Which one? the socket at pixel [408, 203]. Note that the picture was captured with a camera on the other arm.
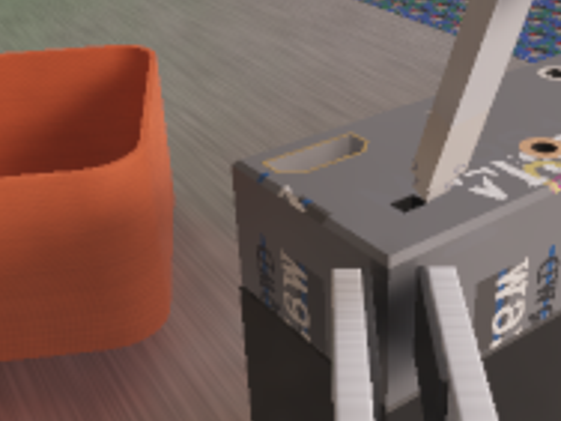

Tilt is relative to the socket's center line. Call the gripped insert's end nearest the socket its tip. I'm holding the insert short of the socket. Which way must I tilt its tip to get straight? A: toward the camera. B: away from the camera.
A
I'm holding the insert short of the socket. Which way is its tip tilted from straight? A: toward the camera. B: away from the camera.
B
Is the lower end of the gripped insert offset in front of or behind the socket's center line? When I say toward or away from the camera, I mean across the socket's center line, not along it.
in front
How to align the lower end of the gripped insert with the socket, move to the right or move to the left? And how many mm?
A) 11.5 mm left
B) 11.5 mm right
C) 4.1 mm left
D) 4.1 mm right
C
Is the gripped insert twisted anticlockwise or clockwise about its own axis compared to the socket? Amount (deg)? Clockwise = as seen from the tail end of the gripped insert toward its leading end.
Unclear from this view: somewhere between 25° clockwise and 18° anticlockwise. I'd look again from closer, or from another side.
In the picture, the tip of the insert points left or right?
left
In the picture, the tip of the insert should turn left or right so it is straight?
right
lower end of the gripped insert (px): (431, 188)
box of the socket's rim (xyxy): [388, 194, 428, 212]
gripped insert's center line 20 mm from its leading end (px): (458, 115)
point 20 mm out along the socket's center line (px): (411, 110)
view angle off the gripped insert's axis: 37°
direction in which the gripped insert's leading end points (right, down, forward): [-0.08, 0.57, 0.82]
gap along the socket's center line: 11.9 mm
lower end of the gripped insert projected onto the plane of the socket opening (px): (429, 245)
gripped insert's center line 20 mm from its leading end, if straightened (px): (435, 80)
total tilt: 28°
